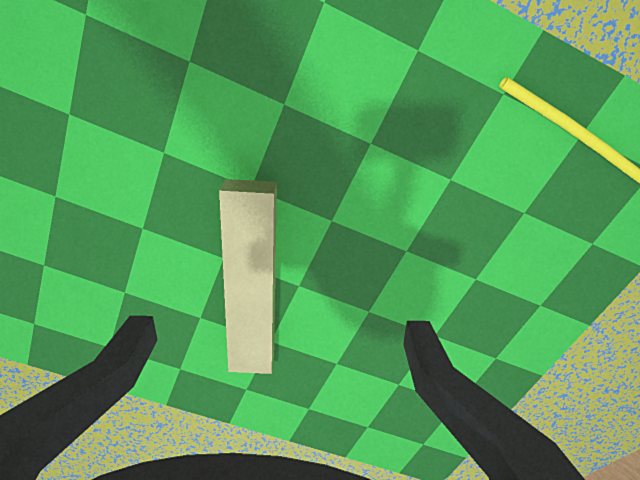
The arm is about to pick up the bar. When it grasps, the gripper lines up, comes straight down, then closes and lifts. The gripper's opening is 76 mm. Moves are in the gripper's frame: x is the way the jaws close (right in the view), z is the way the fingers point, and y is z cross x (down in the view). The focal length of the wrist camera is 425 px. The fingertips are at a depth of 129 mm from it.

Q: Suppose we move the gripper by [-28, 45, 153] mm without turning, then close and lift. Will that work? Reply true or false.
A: true

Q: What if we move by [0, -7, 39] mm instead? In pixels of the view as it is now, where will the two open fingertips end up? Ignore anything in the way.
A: [187, 246] and [388, 250]

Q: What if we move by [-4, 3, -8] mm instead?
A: [135, 353] and [396, 358]

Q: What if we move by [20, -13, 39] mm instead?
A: [238, 233] and [442, 237]

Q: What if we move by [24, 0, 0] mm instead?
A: [235, 329] and [484, 334]

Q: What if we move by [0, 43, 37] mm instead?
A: [200, 351] and [378, 354]

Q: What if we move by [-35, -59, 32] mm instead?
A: [43, 104] and [294, 110]

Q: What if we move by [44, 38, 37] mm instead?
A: [304, 342] and [482, 345]
